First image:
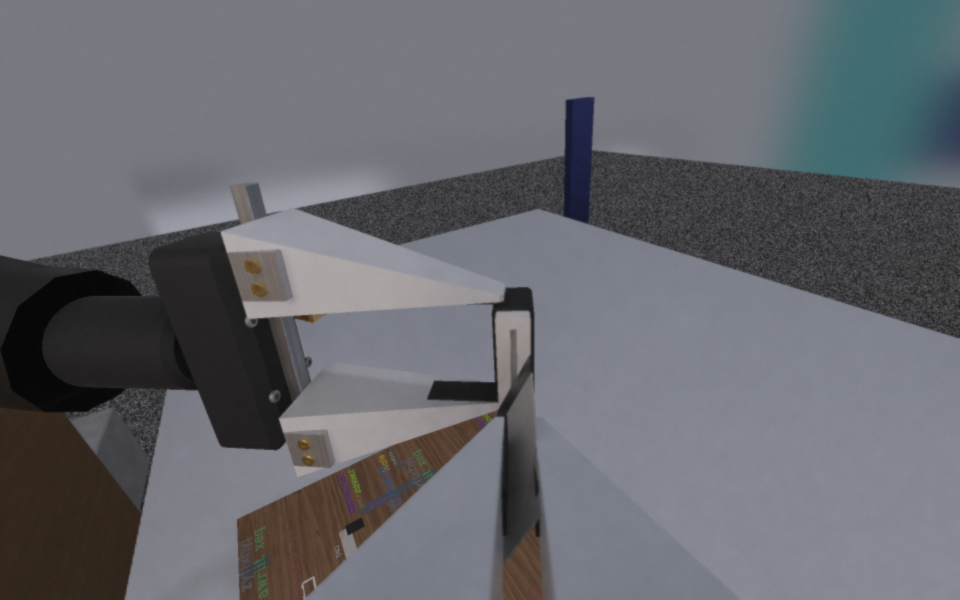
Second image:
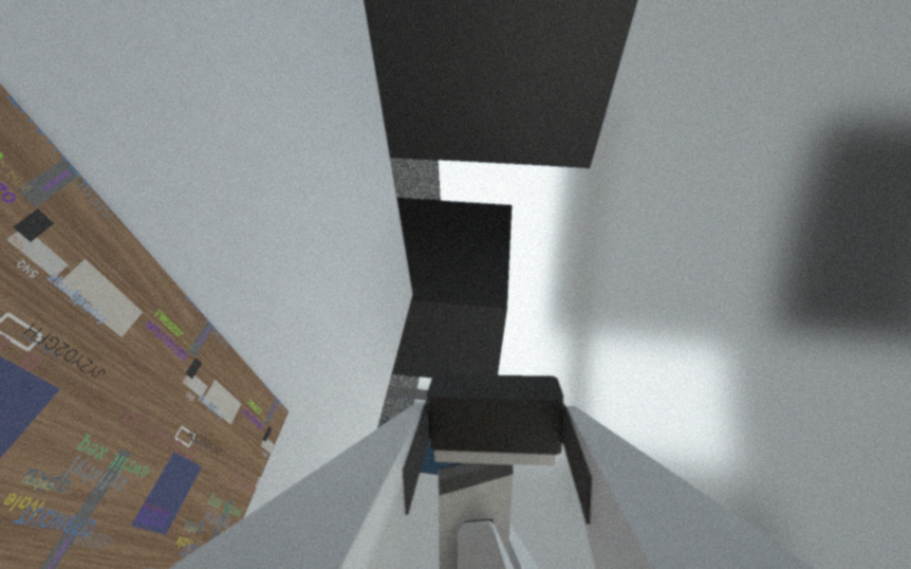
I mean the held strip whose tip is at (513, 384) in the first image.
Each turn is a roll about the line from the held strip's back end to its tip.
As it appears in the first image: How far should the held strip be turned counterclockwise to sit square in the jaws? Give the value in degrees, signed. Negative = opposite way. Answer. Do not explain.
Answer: +26

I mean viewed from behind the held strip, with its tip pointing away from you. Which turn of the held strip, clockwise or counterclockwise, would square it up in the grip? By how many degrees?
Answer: 26 deg counterclockwise
